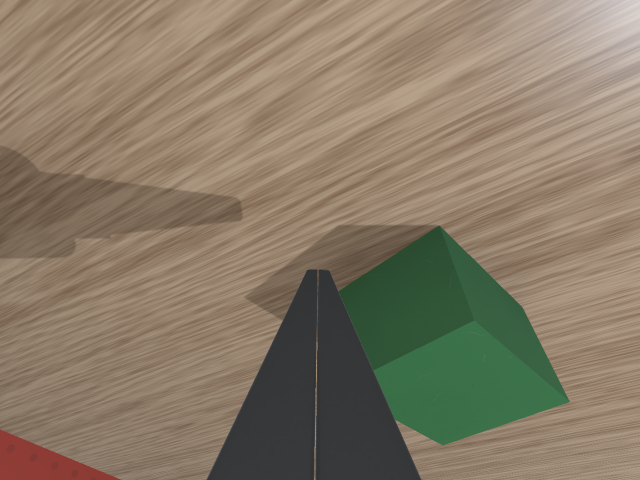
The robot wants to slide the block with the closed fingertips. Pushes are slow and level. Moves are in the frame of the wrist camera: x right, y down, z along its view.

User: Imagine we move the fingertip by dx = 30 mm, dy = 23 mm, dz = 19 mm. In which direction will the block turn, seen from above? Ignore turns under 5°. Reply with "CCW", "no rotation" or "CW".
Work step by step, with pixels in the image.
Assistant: The push goes from [318, 277] to [414, 344].
In the image, it goes mostly right.
The center of mass is at [441, 342]. Projected to the push's height, it's at [448, 369].
The push's line passes through the center of mass.
Pushing right, through the center of mass, slides it with almost no turn.
Answer: no rotation
